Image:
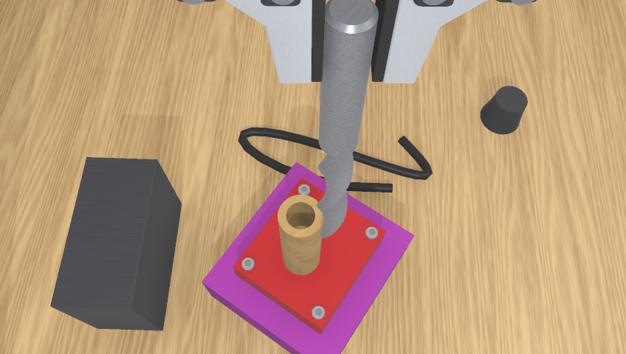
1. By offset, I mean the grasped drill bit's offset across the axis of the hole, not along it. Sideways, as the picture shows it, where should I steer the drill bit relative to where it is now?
Further left

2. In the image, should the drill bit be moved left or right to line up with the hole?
Left

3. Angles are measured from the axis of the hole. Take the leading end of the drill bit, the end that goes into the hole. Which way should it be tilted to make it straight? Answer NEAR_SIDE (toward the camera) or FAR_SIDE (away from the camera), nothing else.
FAR_SIDE

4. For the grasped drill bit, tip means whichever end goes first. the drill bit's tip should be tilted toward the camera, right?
no

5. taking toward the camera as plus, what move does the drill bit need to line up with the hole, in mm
-7 mm

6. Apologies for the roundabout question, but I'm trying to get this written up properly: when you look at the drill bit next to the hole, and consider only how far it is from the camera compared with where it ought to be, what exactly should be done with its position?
Move it farther from the camera

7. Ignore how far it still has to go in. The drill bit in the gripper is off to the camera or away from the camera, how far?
To the camera, 7 mm.
